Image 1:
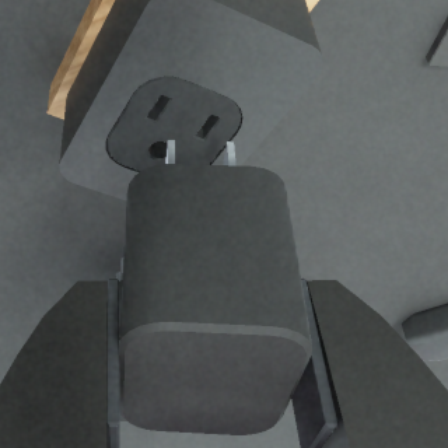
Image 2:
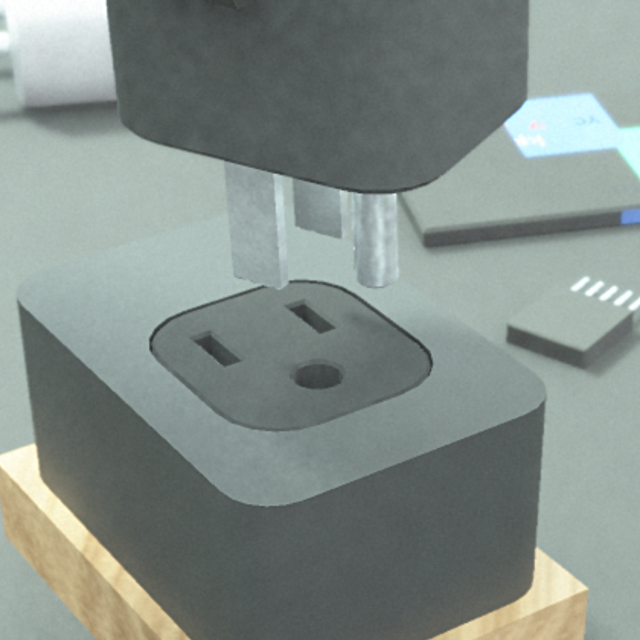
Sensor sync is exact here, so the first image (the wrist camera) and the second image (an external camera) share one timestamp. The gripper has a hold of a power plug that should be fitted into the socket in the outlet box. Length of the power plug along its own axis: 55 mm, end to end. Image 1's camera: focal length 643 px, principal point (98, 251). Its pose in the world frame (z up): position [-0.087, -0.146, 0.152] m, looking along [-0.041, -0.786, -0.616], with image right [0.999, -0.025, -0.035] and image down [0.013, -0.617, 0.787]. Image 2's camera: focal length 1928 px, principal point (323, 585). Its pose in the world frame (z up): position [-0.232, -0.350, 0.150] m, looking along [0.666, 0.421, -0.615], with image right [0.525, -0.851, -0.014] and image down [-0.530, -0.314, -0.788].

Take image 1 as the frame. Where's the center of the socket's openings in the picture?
(172, 134)
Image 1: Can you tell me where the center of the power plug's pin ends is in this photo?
(196, 167)
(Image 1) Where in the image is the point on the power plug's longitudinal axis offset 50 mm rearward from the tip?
(205, 362)
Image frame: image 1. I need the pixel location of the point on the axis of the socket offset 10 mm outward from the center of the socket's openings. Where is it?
(173, 164)
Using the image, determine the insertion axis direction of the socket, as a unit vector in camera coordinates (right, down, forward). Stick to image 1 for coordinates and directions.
[0.04, -0.79, 0.62]
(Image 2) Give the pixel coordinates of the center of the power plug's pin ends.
(331, 267)
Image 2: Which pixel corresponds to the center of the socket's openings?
(289, 351)
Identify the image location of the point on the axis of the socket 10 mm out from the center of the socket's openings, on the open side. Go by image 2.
(287, 272)
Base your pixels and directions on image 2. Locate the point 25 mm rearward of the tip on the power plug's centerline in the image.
(320, 53)
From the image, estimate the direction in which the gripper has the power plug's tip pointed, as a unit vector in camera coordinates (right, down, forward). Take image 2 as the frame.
[0.05, 0.78, 0.63]
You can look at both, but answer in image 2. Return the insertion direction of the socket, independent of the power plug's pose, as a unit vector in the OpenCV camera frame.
[0.01, 0.79, 0.62]
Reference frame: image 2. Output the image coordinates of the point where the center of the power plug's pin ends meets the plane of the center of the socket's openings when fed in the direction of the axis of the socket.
(331, 335)
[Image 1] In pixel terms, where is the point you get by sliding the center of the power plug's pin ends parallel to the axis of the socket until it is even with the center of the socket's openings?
(194, 141)
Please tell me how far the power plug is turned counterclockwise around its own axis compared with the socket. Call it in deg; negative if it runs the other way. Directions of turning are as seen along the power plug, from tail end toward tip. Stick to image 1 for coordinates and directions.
25
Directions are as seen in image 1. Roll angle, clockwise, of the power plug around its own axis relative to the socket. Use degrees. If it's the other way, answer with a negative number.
-25
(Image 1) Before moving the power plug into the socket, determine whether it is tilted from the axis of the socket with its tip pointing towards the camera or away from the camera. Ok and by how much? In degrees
Away, 1°
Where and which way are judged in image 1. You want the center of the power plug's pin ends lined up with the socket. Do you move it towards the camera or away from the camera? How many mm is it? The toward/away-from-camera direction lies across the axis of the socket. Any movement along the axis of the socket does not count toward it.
Towards, 3 mm
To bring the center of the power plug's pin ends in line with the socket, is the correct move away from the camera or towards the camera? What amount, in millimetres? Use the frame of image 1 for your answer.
Towards, 3 mm
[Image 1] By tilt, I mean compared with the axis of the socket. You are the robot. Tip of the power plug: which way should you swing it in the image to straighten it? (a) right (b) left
b
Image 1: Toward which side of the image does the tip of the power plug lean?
Right
